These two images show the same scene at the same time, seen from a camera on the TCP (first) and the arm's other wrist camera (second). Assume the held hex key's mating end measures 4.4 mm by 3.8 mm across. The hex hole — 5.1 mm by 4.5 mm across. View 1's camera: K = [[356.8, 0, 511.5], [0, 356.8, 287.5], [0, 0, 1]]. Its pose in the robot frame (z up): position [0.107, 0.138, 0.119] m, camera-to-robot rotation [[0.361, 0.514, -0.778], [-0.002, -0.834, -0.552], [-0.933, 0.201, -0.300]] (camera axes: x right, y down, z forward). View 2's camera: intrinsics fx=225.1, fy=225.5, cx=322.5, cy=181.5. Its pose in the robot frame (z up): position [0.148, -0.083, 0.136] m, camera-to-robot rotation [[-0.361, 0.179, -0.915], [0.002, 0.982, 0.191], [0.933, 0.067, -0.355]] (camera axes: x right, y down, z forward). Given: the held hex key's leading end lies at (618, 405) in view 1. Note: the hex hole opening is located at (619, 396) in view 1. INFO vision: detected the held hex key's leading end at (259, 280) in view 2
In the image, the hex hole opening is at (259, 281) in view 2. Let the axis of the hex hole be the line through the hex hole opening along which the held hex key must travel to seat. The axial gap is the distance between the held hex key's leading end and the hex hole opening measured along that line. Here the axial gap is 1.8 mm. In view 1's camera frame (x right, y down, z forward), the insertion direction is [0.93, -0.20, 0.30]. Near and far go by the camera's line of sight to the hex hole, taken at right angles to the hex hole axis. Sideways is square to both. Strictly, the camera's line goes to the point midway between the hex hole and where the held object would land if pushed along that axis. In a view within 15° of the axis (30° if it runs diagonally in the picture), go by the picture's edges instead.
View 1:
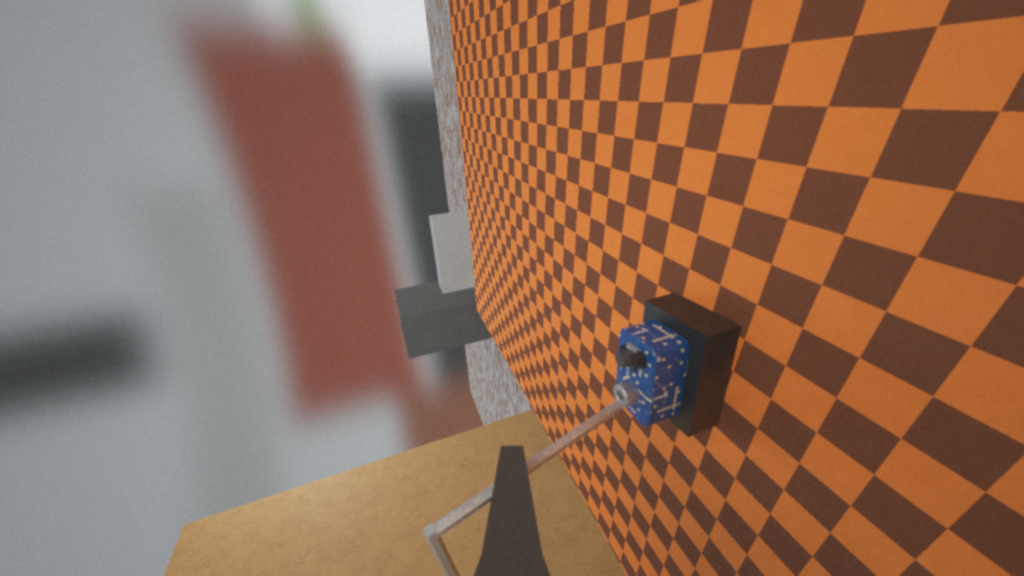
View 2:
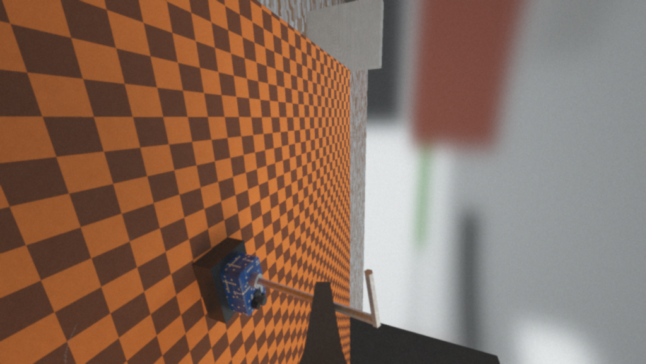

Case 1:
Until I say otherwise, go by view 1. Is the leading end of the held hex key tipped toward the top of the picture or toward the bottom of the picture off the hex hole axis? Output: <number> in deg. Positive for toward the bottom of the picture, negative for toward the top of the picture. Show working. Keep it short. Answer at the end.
Leading end at (618, 405)
50 mm back along its center line: (518, 473)
If it were straight, that would be at (506, 444)
The difference has a component of 31.2 px toward the bottom of the picture
At about 2.96 px/mm, that's 31.2 / 2.96 = 10.5 mm
Its rear end leans asin(10.5 / 50) = 12° that way, so its leading end points toward the top of the picture
Answer: -12
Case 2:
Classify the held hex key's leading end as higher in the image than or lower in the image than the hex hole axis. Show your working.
Leading end at (618, 405), hex hole at (619, 396)
Gap along the axis ≈ 1.8 mm
Pushed straight in, it lands at (622, 404)
Its miss has a component of 8.3 px toward the bottom of the picture
Scale that way ≈ 2.56 px/mm
Offset = 8.3 / 2.56 = 3.2 mm
Answer: lower
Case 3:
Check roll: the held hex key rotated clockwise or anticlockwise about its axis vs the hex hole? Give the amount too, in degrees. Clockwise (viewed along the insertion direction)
Can't tell exactly from this view: probably between 16° clockwise and 19° anticlockwise. I'd look again from closer, or from another side.
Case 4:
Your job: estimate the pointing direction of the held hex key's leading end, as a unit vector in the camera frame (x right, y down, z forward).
[0.84, -0.38, 0.38]
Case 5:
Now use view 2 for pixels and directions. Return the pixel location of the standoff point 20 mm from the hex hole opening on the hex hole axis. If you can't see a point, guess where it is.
(283, 287)
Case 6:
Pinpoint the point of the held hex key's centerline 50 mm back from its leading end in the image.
(318, 300)
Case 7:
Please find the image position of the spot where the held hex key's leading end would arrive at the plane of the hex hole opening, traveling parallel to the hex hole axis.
(257, 280)
